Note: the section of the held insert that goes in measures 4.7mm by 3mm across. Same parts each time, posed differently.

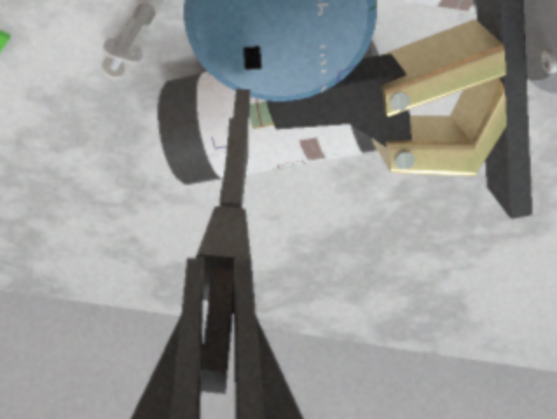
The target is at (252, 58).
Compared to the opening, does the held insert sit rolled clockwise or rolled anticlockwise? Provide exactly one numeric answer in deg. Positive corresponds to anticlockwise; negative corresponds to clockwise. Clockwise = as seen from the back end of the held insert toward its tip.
-5.2

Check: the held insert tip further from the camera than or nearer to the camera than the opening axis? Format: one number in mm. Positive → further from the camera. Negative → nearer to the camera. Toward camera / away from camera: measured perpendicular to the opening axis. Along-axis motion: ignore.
+3.5
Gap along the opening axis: 10.9 mm

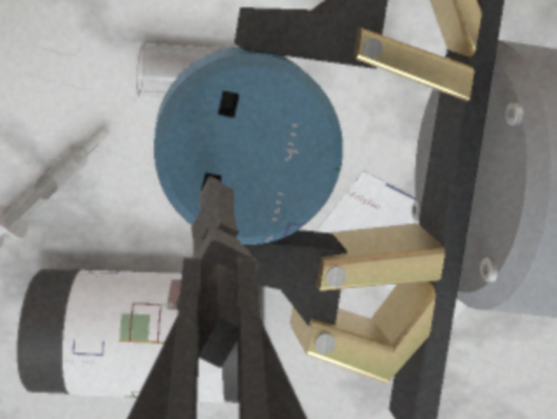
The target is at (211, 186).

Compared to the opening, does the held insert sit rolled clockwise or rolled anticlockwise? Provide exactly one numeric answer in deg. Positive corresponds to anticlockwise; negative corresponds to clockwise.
-16.1

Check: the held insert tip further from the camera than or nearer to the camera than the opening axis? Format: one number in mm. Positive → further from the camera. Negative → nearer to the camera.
+0.1
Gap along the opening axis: 1.0 mm

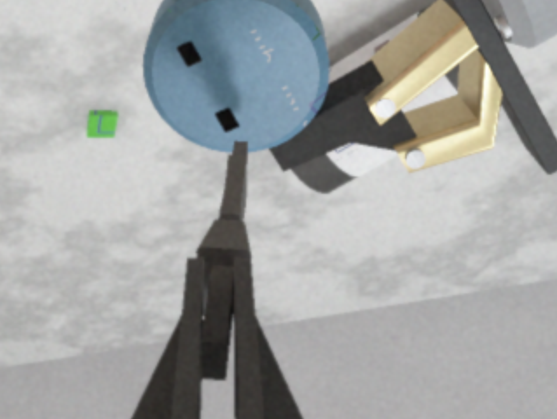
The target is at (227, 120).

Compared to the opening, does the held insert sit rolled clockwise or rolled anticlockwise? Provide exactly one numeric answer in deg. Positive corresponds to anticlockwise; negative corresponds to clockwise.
-28.0

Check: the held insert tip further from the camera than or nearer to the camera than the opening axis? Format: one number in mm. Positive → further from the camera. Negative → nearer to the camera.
+0.7
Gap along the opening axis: 11.2 mm

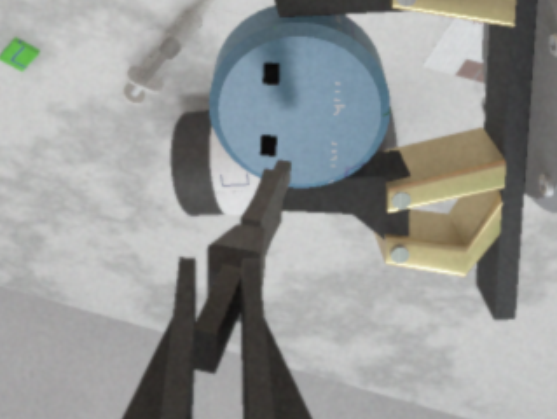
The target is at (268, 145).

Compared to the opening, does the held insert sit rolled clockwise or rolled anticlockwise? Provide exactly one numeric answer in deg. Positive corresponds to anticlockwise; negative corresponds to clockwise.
+0.7

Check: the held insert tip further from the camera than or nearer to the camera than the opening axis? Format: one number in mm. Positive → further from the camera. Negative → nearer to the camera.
-3.8
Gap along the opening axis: 17.1 mm

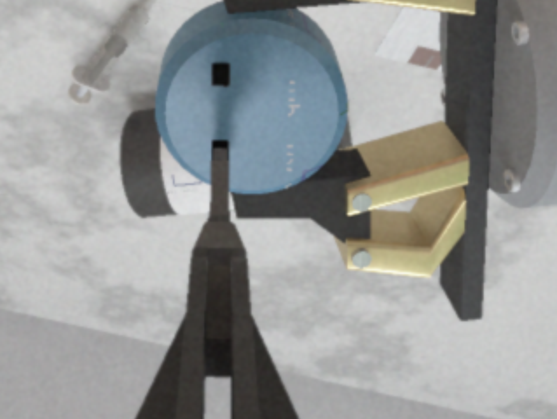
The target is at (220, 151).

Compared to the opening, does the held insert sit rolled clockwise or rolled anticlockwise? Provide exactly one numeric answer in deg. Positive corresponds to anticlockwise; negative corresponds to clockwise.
0.0

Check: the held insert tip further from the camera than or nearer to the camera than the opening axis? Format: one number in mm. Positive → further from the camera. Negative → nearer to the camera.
0.0
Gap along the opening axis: 2.9 mm

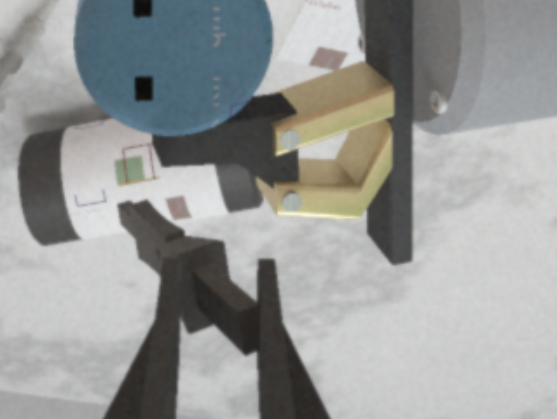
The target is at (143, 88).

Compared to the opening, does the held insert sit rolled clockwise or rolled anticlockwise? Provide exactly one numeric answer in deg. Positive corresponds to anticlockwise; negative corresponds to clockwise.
+6.8

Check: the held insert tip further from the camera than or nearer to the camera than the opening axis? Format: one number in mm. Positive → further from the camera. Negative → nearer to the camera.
+26.3
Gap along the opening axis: 1.2 mm

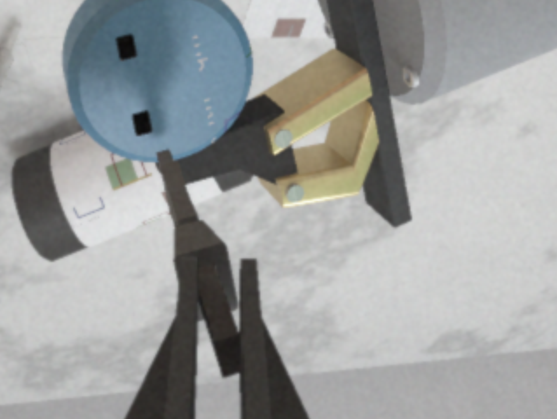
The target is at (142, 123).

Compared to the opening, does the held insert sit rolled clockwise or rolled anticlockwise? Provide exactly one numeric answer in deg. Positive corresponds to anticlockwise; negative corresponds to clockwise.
+0.9

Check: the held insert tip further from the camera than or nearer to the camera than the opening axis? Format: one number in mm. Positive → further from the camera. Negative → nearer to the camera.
+5.8
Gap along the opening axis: 8.1 mm

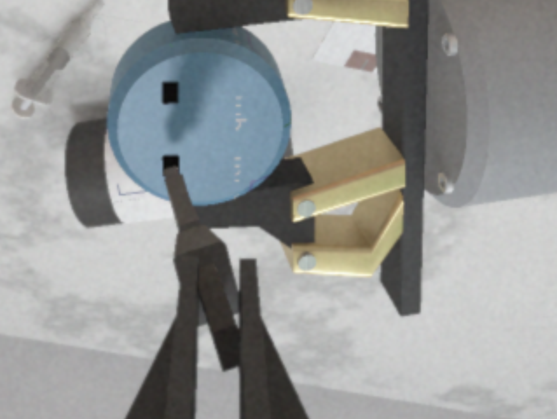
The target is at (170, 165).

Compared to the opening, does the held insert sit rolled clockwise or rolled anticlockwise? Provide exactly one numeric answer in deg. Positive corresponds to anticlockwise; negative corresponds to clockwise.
+13.1

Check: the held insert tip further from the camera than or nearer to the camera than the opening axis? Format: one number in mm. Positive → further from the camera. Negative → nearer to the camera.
-3.1
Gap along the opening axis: 10.0 mm
